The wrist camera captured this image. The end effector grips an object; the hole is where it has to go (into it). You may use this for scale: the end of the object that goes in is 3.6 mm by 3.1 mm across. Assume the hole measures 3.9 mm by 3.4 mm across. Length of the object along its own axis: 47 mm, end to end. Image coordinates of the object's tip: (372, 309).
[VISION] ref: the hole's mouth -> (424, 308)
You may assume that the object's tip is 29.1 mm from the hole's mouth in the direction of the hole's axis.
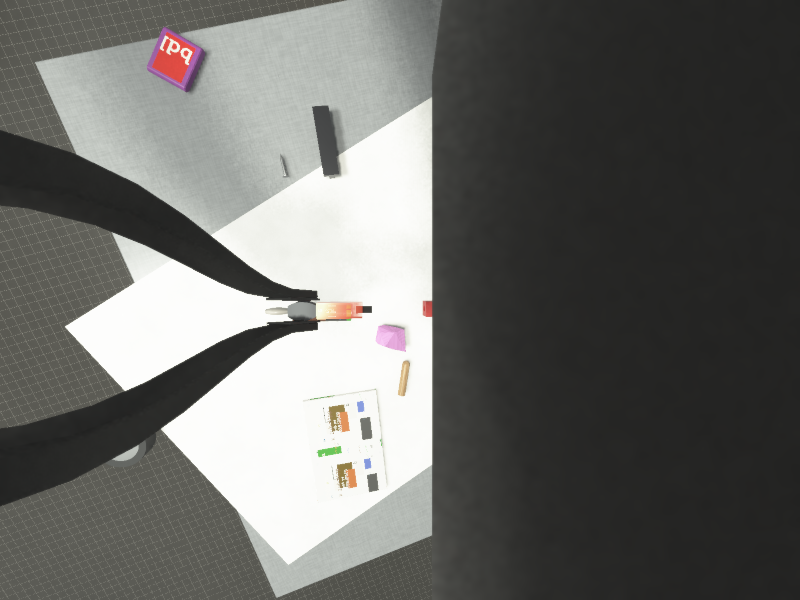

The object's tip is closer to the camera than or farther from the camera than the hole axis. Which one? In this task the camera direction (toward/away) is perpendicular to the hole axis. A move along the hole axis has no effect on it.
Closer

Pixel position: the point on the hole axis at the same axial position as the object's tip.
(370, 309)

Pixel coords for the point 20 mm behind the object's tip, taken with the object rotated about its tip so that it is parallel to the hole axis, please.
(328, 310)

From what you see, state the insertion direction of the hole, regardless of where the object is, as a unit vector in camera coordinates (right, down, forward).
[0.99, -0.01, 0.13]

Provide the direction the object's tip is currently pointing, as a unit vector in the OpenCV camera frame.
[0.99, -0.01, 0.13]

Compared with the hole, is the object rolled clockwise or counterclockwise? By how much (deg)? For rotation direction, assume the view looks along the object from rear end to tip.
Can't tell exactly from this view: probably between 37.0 degrees clockwise and 23.0 degrees counterclockwise. A closer look or another angle would help.

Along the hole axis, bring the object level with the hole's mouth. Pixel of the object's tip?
(432, 308)
